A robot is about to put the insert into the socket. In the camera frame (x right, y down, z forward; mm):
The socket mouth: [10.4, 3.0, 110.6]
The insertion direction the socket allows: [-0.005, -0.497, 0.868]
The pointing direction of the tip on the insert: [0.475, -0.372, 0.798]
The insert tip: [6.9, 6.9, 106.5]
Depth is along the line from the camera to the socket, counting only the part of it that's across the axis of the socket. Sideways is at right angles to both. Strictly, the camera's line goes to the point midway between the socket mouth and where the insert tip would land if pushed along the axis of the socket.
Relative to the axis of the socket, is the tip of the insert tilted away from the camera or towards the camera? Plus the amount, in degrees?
Away, 9.5°
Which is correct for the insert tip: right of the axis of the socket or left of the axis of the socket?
Left
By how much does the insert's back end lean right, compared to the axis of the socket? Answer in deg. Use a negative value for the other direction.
-27.5
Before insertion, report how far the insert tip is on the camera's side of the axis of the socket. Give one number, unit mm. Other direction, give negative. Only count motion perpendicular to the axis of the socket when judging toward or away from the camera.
-0.7
